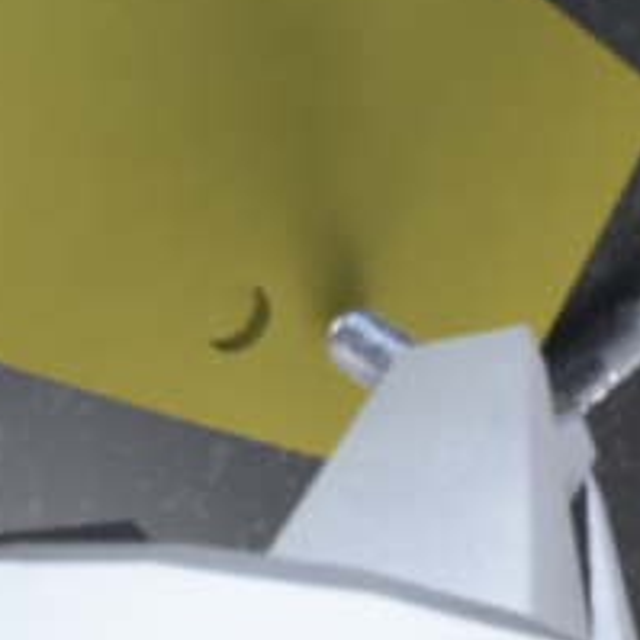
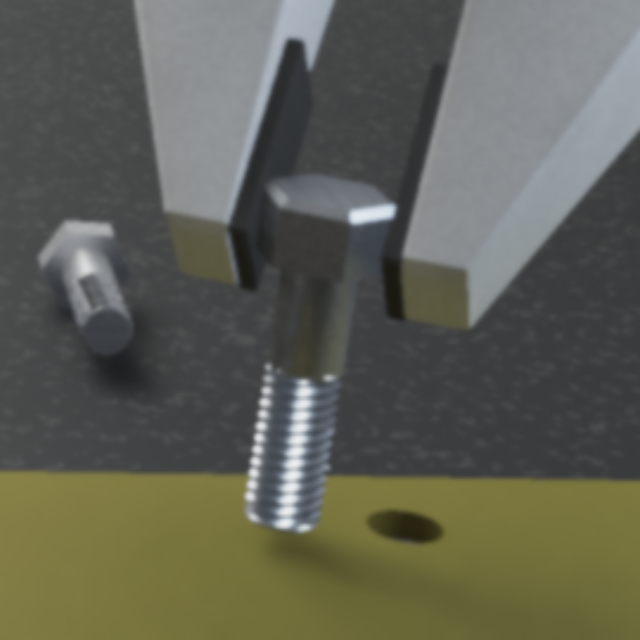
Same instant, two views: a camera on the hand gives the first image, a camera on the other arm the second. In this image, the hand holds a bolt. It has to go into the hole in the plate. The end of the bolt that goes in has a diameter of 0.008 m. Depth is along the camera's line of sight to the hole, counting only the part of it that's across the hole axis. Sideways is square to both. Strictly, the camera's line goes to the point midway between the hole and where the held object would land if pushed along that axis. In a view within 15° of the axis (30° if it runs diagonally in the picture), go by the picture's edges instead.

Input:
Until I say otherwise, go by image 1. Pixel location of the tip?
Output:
[352, 337]

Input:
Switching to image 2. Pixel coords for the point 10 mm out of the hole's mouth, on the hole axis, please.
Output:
[418, 437]

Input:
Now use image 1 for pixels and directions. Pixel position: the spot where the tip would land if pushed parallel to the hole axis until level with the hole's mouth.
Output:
[341, 329]

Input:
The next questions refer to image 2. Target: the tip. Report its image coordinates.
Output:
[281, 517]

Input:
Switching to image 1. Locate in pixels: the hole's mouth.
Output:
[238, 318]

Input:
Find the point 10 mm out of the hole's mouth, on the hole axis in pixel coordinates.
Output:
[285, 356]

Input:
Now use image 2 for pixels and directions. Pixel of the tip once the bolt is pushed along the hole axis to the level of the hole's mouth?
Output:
[278, 538]

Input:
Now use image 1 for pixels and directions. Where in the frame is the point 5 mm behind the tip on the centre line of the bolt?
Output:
[376, 354]

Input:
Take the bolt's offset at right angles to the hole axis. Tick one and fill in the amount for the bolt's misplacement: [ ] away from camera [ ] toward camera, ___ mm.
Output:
Away from camera, 13.8 mm

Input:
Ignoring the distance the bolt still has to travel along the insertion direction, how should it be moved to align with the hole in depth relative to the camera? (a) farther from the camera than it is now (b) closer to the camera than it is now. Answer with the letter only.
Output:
b

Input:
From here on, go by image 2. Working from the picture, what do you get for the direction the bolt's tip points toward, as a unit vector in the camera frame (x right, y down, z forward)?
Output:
[-0.14, 0.97, 0.19]

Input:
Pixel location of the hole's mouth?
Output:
[405, 526]

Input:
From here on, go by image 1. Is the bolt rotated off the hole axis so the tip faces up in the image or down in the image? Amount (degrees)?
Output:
1° down
